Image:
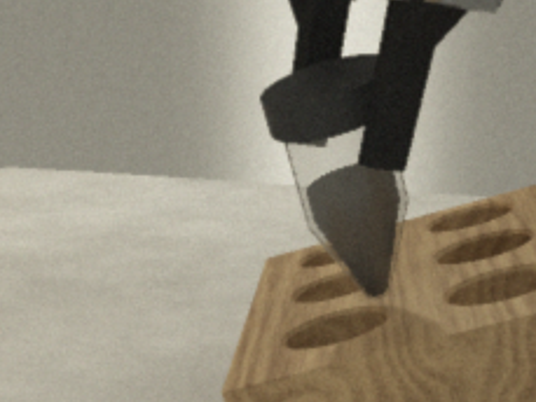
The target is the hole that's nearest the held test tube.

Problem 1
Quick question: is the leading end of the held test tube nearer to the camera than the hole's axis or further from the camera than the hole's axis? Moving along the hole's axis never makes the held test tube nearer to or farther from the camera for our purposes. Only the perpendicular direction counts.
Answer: further

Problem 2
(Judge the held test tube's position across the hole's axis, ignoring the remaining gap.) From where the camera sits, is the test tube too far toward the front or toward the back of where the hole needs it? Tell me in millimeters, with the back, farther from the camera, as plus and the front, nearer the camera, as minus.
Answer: +7 mm

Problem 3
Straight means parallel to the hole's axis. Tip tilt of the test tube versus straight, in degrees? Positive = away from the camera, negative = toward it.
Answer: +11°

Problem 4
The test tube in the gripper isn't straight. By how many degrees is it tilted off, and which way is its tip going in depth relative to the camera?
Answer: 11°, tip away from the camera
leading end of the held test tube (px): (378, 293)
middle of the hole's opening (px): (335, 326)
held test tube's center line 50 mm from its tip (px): (331, 109)
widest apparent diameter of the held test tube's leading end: 25 px
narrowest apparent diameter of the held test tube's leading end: 11 px
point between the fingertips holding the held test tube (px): (340, 155)
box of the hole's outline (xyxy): [285, 307, 386, 347]
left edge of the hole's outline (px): (284, 340)
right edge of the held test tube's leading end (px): (390, 290)
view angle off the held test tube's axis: 64°
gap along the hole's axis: 3 mm
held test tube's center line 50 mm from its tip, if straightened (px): (328, 101)
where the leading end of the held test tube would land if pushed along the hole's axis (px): (381, 305)
